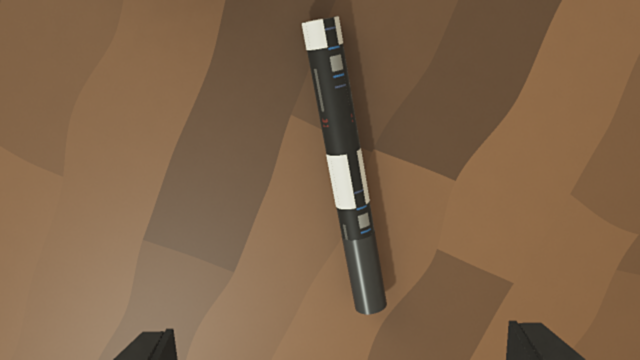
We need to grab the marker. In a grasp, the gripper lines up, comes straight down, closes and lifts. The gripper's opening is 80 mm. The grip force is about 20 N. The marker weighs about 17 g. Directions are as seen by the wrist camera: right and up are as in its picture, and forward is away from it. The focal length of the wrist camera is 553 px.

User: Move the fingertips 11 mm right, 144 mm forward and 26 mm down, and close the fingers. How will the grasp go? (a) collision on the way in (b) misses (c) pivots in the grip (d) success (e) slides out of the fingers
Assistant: d

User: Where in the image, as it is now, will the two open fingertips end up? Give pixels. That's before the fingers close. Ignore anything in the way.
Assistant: (273, 315) and (432, 312)

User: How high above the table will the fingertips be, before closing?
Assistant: 8 mm

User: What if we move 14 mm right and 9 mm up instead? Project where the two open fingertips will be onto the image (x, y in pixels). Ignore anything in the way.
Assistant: (232, 315) and (562, 307)

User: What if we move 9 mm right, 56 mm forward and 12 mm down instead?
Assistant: (243, 338) and (475, 332)

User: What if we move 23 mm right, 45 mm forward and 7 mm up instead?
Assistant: (282, 288) and (529, 282)

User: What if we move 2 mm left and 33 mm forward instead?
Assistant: (197, 319) and (461, 313)

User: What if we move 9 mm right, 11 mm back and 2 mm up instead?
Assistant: (207, 359) and (564, 352)

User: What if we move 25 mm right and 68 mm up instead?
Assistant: (279, 78) and (609, 66)

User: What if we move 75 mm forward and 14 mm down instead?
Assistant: (228, 328) and (439, 323)
